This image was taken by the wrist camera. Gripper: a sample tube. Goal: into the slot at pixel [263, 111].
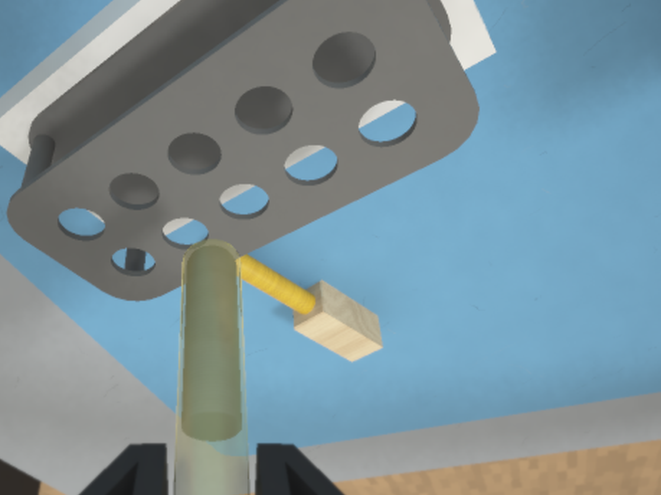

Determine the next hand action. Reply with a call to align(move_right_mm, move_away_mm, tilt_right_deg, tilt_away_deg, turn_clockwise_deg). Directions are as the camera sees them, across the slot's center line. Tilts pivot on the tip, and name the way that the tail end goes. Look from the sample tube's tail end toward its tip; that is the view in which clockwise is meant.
align(8.8, -7.5, -1, 4, 0)
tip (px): (211, 257)
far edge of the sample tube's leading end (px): (212, 275)
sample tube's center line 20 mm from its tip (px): (211, 360)
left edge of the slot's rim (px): (234, 112)
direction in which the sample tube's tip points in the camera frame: [0.00, -0.78, 0.62]
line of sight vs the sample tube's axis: 46 deg
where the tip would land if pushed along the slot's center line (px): (214, 146)
